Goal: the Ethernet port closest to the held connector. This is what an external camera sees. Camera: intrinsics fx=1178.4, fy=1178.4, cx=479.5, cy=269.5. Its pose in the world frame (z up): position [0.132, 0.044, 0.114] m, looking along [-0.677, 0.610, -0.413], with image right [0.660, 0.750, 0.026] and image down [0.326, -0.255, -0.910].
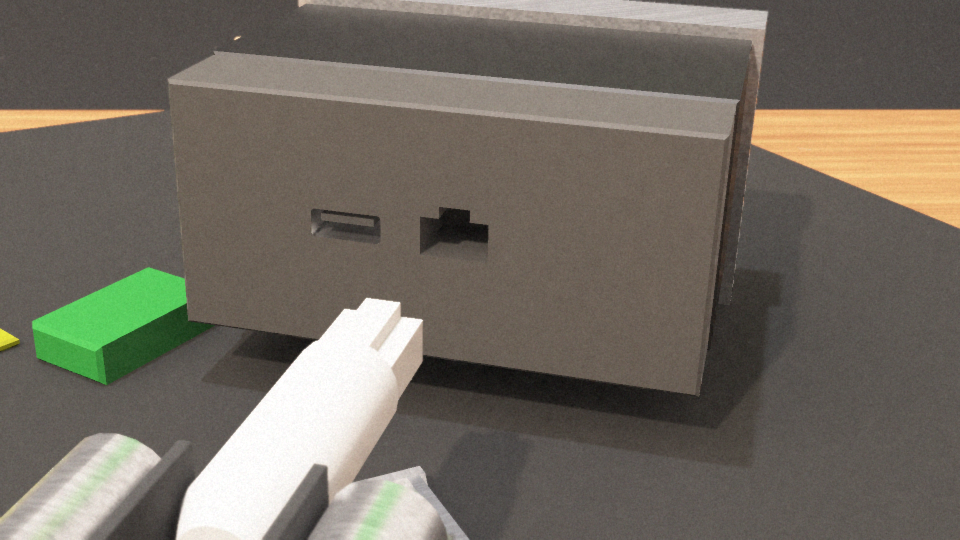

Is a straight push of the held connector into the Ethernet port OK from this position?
Yes. It's lined up and straight, so slide it straight in.
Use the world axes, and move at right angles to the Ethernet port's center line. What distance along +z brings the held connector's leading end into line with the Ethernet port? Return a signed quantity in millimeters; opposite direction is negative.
0.0
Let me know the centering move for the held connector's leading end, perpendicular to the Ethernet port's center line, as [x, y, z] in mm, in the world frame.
[0.1, 0.1, 0.0]
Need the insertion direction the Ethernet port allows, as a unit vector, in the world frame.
[-0.56, 0.83, 0.00]
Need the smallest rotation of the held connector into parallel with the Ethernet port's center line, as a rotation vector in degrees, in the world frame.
[0, 0, 0]
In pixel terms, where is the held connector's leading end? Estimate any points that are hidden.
(384, 334)
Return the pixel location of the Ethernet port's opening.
(453, 239)
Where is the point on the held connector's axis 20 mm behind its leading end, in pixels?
(334, 403)
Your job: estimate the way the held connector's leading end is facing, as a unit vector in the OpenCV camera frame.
[0.25, -0.39, 0.89]
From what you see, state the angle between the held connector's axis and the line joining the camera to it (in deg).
33
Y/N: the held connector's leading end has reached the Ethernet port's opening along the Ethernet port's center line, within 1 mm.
No
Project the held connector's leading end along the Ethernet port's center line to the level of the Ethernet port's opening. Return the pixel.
(453, 239)
